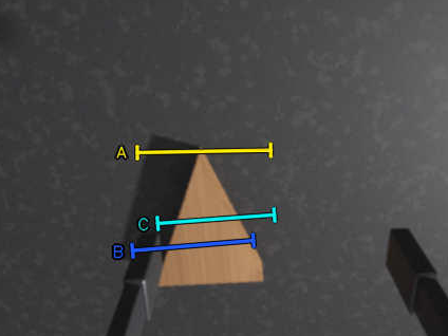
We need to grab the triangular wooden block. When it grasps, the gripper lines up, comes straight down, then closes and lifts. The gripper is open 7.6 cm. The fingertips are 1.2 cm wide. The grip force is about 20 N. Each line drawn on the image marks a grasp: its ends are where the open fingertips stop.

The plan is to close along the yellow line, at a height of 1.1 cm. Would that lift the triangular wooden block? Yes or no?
Yes
